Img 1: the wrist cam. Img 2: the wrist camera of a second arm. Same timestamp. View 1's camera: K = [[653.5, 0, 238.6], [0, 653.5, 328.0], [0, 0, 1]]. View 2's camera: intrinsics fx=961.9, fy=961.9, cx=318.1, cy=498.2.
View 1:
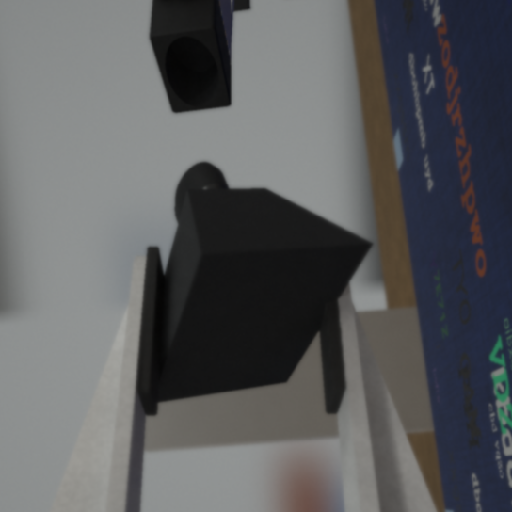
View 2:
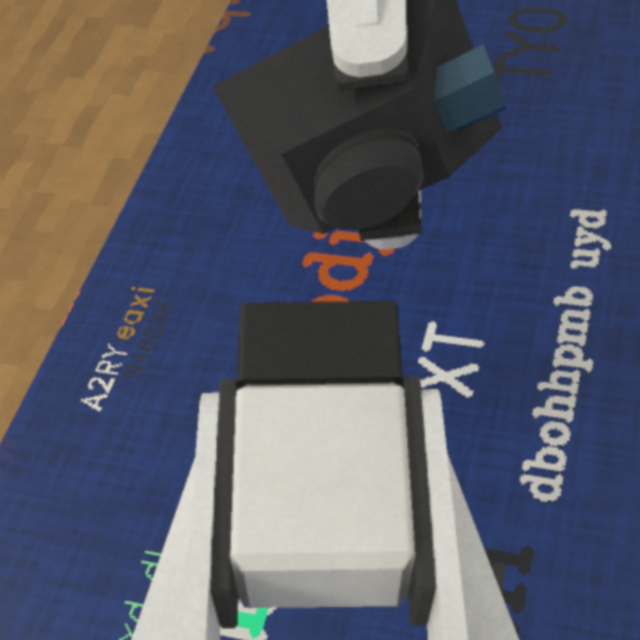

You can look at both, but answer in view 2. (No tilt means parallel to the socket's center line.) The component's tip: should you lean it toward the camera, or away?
away
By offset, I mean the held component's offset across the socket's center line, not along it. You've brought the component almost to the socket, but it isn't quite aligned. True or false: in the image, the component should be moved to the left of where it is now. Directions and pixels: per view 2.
True
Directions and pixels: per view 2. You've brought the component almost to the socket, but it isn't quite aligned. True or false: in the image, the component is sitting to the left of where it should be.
False
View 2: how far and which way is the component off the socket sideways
7 mm right
